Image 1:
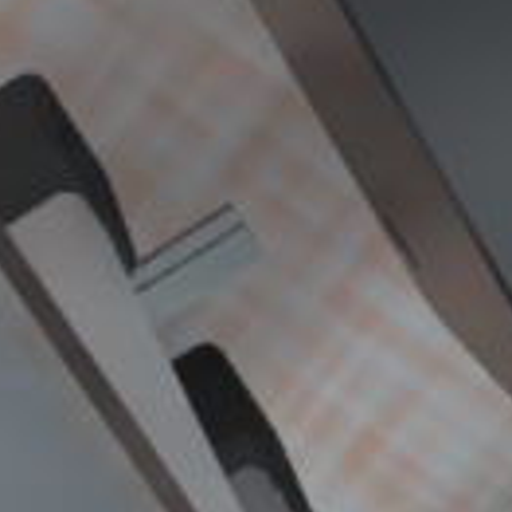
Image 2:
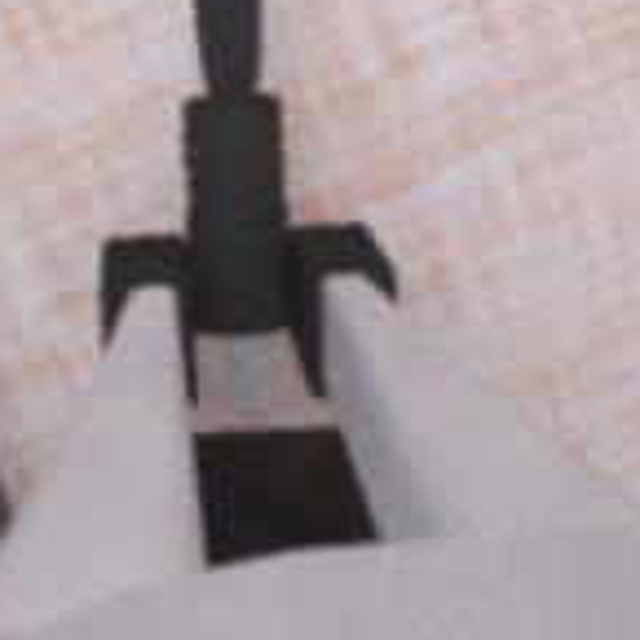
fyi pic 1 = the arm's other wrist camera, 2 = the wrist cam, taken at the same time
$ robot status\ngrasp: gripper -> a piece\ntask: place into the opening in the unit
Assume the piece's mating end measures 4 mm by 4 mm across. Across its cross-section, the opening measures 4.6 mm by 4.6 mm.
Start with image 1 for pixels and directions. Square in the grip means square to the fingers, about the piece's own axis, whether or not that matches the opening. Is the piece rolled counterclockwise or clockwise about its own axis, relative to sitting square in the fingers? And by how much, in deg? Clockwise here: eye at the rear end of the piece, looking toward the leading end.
Unclear from this view: probably between 22° clockwise and 8° counterclockwise. I'd look again from closer, or from another side.
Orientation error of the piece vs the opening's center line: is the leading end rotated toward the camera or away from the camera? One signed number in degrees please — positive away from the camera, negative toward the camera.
-3
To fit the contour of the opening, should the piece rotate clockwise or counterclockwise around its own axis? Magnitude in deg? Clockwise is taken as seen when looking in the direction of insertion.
Unclear from this view: somewhere between 21° clockwise and 10° counterclockwise. I'd look again from closer, or from another side.
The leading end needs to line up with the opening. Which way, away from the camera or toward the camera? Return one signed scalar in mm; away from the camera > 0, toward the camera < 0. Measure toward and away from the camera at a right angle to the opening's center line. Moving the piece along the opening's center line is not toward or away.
4
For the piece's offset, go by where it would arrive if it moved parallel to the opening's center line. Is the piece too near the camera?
Yes
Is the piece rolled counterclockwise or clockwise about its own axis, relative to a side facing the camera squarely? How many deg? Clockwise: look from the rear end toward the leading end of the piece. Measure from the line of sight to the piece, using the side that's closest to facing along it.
Can't tell exactly from this view: somewhere between 26° clockwise and 4° counterclockwise. I'd look again from closer, or from another side.
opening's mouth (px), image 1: (402, 243)
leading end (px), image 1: (247, 228)
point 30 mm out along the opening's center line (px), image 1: (26, 478)
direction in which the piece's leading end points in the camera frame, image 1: [0.84, -0.53, -0.08]
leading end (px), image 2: (245, 404)
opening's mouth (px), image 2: (186, 460)
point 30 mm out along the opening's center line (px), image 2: (179, 233)
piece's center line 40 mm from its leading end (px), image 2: (231, 79)
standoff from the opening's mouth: 8 mm
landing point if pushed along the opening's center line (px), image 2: (246, 465)
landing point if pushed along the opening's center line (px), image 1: (356, 160)
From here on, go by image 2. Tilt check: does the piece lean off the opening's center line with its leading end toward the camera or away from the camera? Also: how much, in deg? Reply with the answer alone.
toward, 3°
